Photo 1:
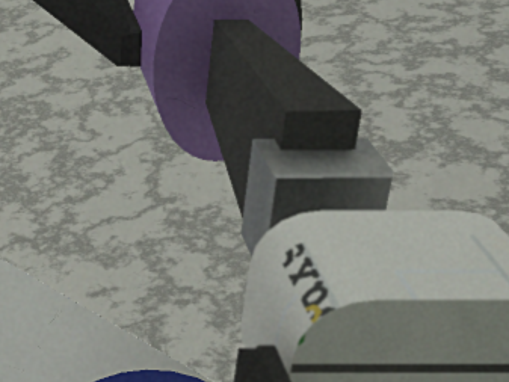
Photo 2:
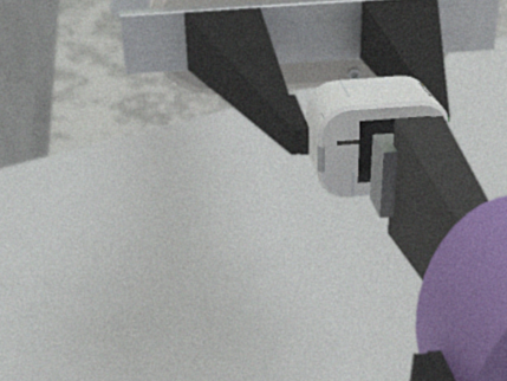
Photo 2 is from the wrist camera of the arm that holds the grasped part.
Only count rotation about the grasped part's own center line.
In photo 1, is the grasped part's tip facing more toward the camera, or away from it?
Toward
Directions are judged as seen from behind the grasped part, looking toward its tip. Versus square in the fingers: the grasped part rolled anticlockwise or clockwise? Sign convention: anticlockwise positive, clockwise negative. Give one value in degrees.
+2
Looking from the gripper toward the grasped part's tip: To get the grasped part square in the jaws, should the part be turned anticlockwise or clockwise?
Clockwise
